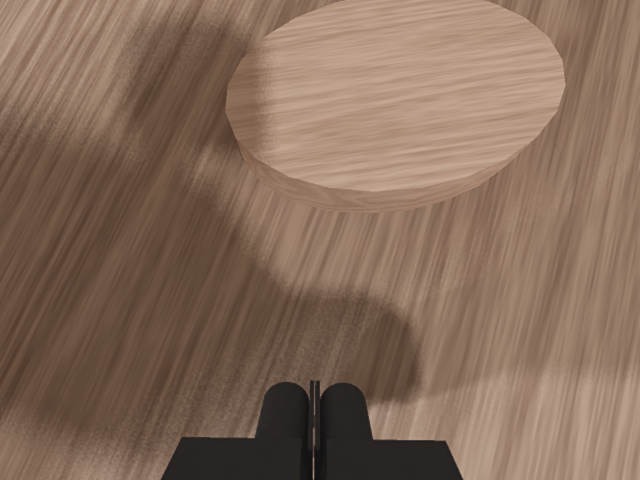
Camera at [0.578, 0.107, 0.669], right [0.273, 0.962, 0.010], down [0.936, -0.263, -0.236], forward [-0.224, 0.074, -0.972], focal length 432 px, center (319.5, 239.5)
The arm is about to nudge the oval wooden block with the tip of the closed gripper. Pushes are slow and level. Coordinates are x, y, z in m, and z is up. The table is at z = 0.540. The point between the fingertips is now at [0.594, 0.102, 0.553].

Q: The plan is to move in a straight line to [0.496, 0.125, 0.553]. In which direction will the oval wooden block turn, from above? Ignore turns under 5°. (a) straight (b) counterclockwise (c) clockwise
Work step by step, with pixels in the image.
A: The push goes from [314, 413] to [300, 65].
In the image, it goes mostly up.
The center of mass is at [391, 104]. Projected to the push's height, it's at [392, 99].
The push's line passes left of the center of mass.
Pushing up, left of the center of mass, turns it clockwise.
Answer: c
